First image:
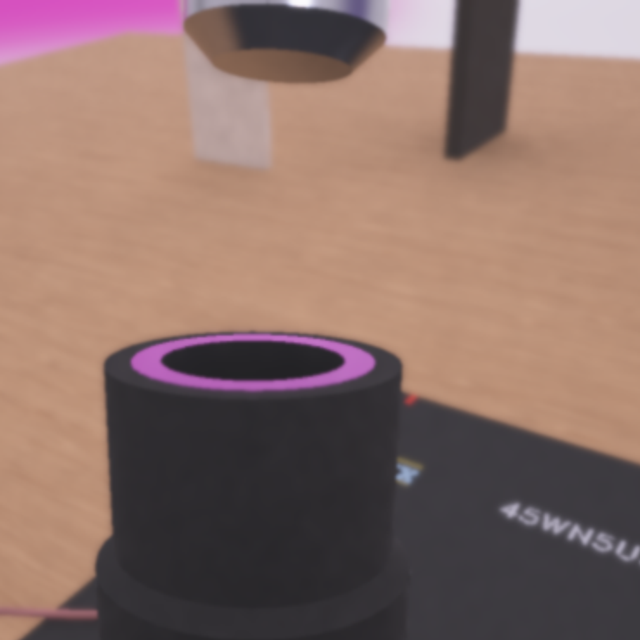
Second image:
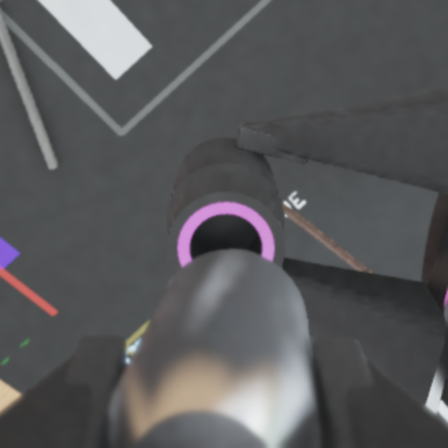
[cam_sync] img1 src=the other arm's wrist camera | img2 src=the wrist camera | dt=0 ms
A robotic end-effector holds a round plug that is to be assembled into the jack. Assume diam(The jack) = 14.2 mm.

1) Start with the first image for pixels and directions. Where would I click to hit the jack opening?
[252, 359]

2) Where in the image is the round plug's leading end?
[281, 68]

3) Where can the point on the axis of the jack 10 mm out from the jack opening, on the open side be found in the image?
[253, 226]

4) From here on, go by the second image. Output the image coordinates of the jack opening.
[226, 248]

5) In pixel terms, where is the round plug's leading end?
[238, 287]

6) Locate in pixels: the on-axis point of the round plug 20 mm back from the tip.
[229, 340]

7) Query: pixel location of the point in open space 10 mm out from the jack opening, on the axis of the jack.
[226, 269]

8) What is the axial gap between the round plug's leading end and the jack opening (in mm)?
20.6

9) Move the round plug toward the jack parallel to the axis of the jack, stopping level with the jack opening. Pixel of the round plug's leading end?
[235, 240]

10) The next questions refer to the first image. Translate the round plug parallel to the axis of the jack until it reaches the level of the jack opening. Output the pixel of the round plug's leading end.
[278, 363]

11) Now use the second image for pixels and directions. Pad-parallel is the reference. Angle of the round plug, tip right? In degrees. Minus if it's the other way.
+5.0

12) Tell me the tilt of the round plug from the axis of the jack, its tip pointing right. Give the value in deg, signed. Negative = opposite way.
+4.8

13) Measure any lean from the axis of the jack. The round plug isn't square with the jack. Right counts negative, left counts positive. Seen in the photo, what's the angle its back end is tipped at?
4.8°

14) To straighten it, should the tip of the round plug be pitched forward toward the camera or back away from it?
The tip should be pitched forward toward the camera.

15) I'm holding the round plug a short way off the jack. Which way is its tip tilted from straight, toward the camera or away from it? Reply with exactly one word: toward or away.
away

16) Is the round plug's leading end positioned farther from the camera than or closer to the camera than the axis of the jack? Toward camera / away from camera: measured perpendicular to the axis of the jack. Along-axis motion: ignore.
closer

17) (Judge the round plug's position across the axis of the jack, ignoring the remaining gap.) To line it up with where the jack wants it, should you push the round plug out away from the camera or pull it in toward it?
Push out

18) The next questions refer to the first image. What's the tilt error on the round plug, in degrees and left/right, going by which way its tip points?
3.9° left
